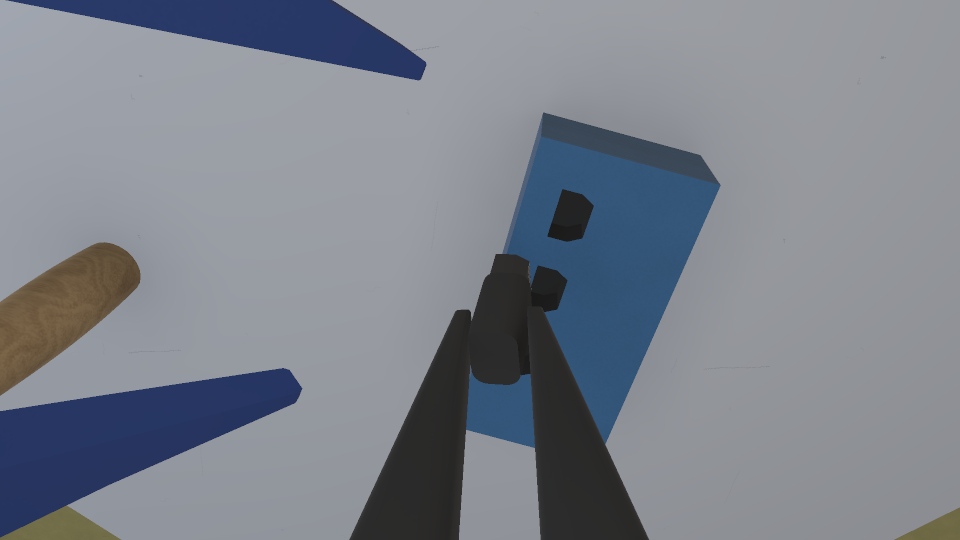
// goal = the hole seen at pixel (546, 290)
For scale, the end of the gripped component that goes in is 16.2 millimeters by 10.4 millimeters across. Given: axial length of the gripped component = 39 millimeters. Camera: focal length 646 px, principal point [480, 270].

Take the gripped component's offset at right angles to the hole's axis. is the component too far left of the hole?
yes
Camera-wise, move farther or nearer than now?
Farther
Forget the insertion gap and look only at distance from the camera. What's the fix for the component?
Move it away from the camera.
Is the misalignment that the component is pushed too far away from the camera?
No
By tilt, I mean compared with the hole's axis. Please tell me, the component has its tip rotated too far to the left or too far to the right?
Too far to the right.
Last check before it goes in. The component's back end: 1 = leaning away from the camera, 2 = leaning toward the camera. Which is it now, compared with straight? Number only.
1
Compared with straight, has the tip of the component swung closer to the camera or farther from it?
closer
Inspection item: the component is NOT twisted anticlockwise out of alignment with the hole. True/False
False
